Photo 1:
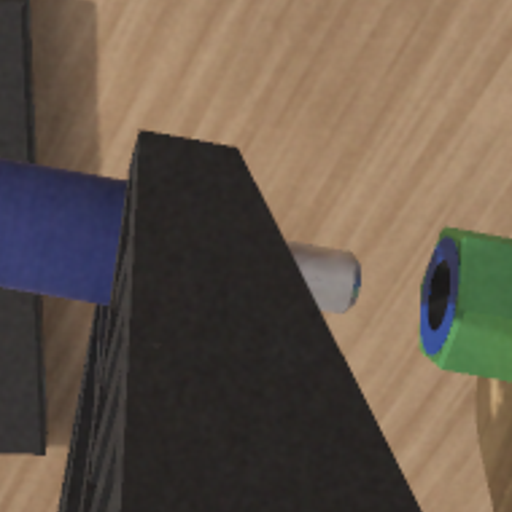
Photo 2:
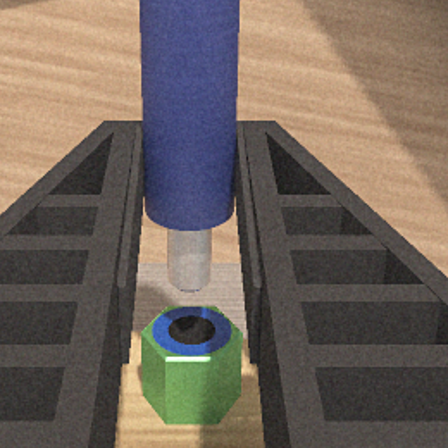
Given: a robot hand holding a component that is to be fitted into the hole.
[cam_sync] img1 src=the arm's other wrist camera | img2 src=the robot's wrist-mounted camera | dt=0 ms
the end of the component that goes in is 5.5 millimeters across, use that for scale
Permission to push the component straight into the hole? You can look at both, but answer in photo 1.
Yes. It's lined up and straight, so guide it straight in.
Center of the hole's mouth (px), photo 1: (439, 295)
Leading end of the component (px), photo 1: (355, 284)
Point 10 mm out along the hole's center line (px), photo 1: (327, 275)
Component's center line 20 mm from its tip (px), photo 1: (129, 244)
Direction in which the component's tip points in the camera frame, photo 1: [0.98, 0.19, 0.08]
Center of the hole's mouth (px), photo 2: (191, 330)
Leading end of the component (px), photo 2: (189, 283)
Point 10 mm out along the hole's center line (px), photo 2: (191, 265)
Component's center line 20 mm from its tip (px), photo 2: (189, 140)
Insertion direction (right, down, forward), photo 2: [0.00, 0.89, 0.46]
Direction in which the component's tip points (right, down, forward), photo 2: [0.00, 0.89, 0.46]
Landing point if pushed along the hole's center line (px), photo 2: (189, 331)
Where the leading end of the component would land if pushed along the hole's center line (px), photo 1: (438, 299)
